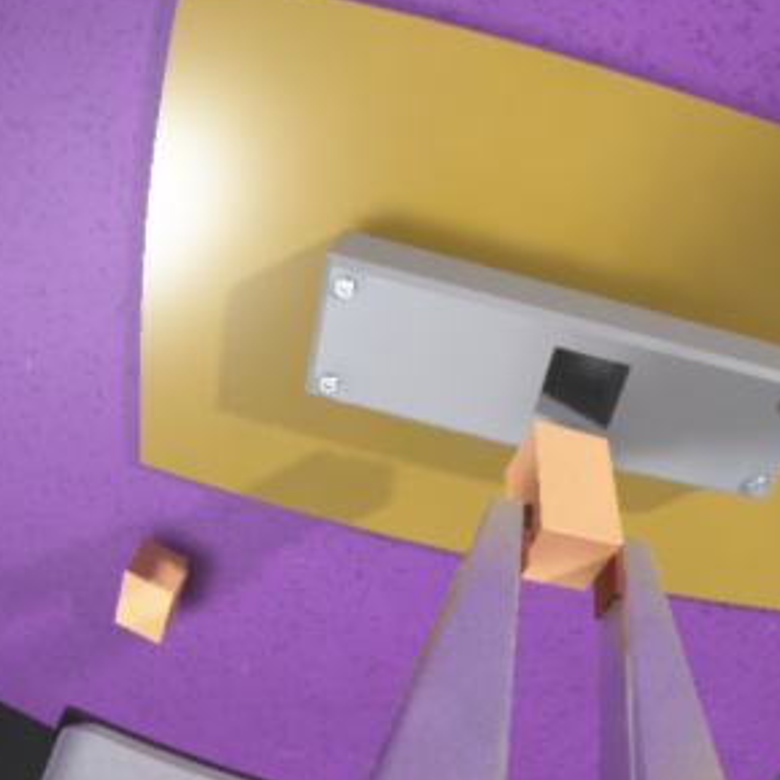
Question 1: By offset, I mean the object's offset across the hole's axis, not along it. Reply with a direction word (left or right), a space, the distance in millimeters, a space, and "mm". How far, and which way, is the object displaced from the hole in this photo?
left 6.0 mm

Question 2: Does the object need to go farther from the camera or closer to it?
Closer to the camera, by 10.1 mm.

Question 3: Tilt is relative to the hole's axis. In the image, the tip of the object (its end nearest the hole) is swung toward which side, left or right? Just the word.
left

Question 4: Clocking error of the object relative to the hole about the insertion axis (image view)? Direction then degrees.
CW 7.5 deg

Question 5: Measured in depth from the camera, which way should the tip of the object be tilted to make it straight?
Away from the camera
